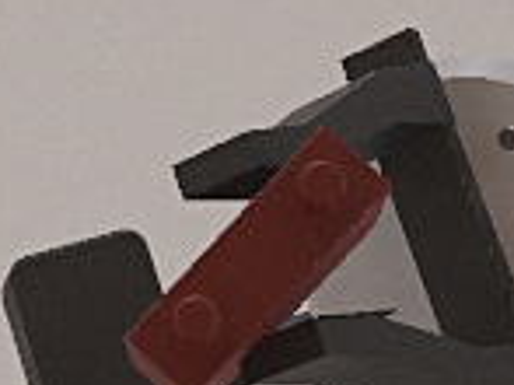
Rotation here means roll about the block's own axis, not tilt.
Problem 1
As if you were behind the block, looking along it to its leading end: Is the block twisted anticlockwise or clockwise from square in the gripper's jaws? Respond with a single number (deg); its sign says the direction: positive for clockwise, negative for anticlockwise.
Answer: 29
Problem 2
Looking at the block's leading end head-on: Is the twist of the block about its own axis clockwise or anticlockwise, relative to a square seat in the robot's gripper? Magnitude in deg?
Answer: anticlockwise, 29 degrees
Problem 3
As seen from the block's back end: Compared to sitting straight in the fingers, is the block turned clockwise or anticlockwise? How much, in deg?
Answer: clockwise, 29 degrees
